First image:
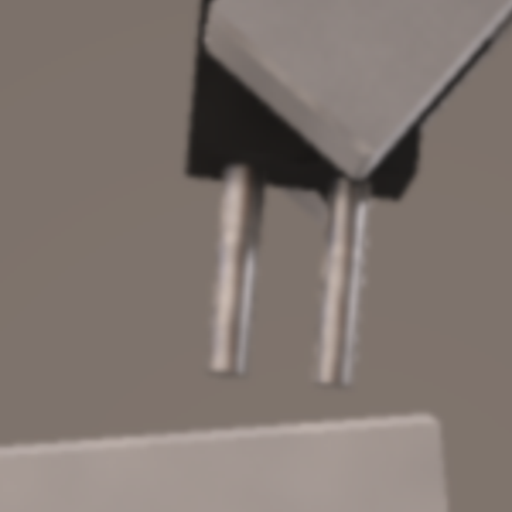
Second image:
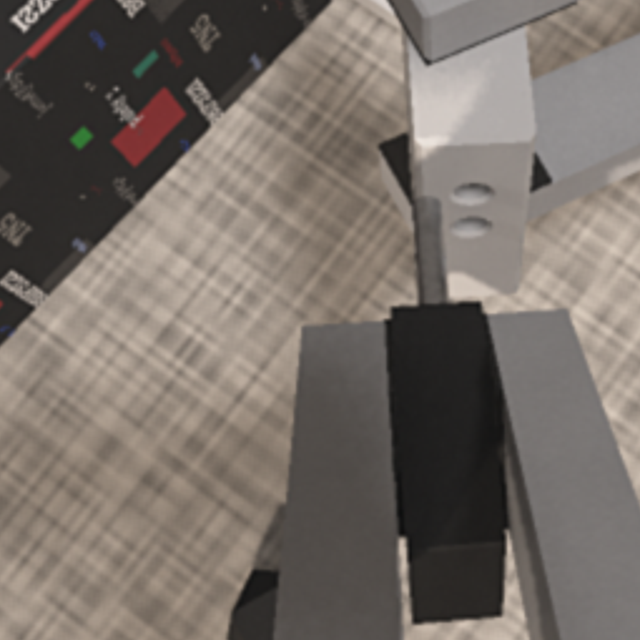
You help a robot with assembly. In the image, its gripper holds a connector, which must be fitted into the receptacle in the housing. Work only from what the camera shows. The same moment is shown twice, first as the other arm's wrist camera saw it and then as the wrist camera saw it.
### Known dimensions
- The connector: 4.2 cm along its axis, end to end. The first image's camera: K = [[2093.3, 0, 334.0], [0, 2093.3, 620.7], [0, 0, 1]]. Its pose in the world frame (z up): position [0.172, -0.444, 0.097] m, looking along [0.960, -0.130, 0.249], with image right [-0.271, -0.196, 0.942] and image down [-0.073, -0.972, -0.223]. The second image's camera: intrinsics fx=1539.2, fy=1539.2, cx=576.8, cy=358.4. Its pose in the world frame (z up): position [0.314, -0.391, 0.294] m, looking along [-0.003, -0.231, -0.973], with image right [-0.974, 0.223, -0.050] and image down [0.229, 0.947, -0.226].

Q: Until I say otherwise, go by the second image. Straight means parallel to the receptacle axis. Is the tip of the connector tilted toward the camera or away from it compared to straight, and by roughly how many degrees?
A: Away from the camera, 10°
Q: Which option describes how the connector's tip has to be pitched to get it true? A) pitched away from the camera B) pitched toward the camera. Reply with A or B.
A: B
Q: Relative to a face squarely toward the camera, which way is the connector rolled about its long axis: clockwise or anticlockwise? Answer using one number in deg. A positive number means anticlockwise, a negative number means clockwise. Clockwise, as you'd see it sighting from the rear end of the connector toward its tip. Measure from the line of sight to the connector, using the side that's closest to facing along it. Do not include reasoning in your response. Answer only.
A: -2
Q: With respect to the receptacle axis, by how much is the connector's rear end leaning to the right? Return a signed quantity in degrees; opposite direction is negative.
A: 1
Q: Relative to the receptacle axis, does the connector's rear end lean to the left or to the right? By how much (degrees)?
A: 1° right
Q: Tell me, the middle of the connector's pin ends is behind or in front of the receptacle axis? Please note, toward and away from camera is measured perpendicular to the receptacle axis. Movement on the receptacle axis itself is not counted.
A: in front
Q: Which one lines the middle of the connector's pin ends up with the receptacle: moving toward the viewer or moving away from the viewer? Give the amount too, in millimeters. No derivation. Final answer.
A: 6.0 mm away
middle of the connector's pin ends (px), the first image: (280, 379)
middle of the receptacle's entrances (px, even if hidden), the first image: (212, 440)
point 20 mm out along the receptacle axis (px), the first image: (188, 166)
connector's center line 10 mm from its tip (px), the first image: (291, 248)
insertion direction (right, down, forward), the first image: [0.09, 1.00, -0.02]
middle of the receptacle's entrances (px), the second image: (471, 211)
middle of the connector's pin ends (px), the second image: (426, 228)
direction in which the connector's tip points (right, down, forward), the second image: [-0.12, -0.84, 0.52]
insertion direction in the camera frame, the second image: [-0.10, -0.92, 0.37]
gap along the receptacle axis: 4.7 mm
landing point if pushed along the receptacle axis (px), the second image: (424, 189)
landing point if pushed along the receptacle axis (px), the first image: (285, 442)
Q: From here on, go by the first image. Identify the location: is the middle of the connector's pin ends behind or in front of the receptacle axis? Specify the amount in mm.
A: 5.7 mm behind
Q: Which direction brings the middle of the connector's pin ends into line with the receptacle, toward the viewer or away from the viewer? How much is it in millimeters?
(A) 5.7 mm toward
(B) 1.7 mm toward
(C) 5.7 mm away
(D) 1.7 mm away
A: A
